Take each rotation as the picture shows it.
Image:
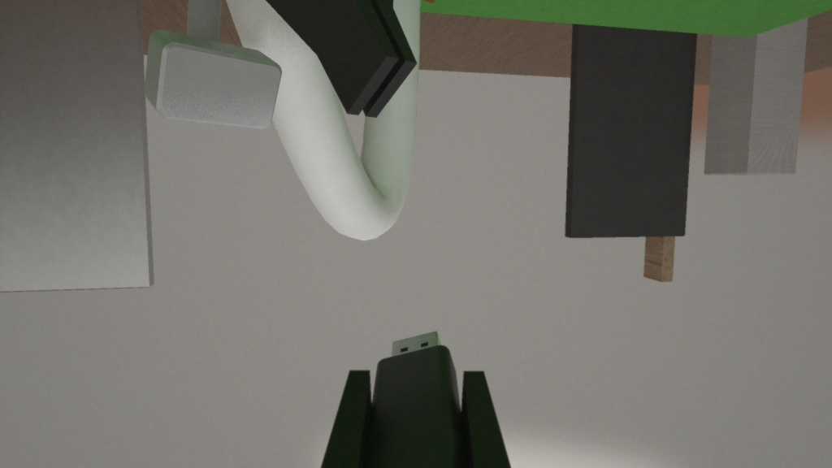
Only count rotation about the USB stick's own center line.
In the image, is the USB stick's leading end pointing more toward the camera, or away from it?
Away

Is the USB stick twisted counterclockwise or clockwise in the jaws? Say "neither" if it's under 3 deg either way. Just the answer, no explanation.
Counterclockwise
